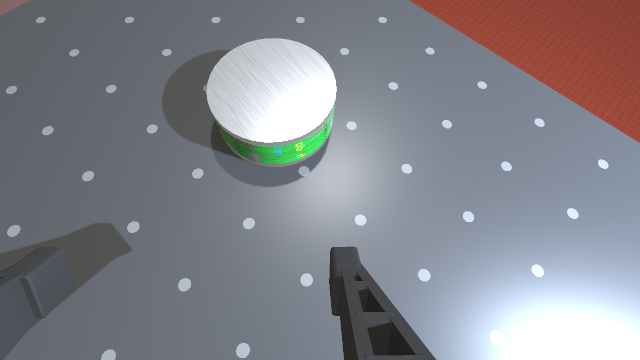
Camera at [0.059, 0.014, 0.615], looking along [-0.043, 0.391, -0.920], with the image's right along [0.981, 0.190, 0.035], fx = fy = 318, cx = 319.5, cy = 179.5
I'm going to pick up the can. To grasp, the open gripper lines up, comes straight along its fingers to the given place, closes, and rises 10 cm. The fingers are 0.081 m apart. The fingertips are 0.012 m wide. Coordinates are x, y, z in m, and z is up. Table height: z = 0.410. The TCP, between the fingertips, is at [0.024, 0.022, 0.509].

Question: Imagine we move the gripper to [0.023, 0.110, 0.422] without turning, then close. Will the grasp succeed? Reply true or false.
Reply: false

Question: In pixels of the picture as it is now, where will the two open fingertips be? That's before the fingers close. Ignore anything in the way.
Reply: [224, 152] and [343, 153]
